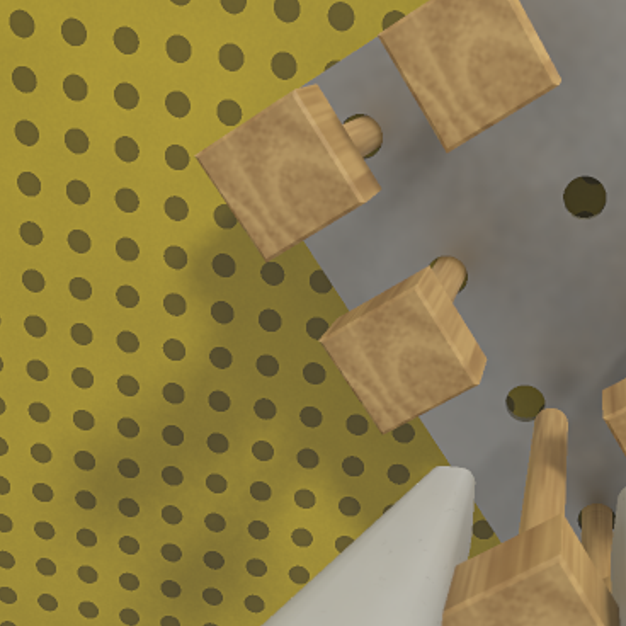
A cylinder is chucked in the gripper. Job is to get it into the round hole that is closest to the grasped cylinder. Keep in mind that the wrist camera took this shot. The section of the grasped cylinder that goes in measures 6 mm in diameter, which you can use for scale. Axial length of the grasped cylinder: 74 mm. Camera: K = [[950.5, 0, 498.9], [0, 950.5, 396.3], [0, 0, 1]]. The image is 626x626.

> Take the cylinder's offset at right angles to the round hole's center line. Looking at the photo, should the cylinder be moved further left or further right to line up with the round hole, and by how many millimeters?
Further left, 5 mm

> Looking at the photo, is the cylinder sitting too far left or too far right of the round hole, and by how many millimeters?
Too far right, 5 mm

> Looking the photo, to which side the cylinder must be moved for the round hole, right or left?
Left

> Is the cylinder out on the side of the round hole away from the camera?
No

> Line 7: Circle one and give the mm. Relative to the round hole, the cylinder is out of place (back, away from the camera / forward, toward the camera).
Forward, toward the camera, 1 mm

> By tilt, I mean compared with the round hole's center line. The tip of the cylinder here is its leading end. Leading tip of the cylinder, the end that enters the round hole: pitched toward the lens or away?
Away

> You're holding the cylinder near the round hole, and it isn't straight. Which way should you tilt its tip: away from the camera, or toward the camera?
toward
